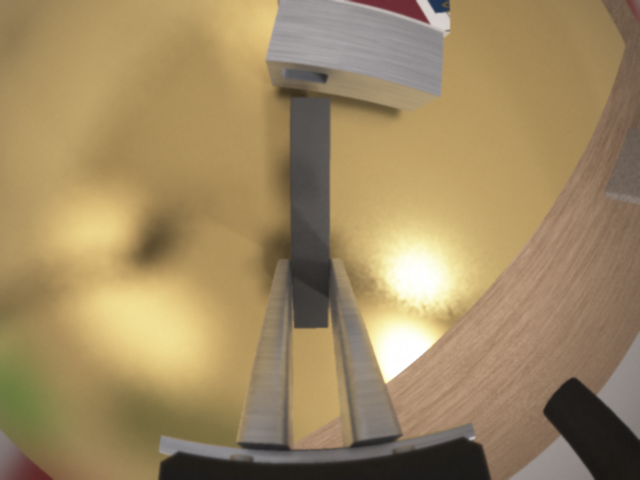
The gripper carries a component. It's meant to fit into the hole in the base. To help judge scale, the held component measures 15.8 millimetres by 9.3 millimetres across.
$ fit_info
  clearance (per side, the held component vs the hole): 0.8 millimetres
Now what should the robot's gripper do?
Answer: Swing the component's tail end 8 degrees left, pivoting on its tip. Shift the component 3.7 mm left and 8.1 mm closer to the camera. Then slide it straight in.
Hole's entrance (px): (305, 76)
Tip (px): (310, 100)
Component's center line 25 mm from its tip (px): (309, 159)
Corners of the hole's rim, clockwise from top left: (282, 68), (328, 74), (325, 83), (283, 78)
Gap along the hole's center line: 7.7 mm
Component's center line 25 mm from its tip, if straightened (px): (300, 158)
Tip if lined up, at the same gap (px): (301, 93)
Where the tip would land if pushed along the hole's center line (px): (312, 84)
